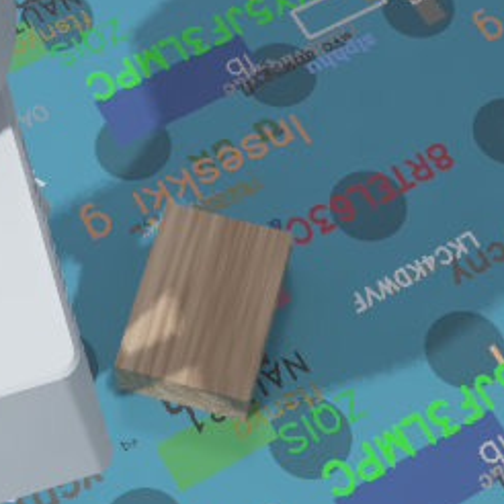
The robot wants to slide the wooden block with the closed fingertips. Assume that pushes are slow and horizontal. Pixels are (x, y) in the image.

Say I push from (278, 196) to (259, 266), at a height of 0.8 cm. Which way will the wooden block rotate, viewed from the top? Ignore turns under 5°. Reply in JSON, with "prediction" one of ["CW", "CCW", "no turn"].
{"prediction": "CW"}
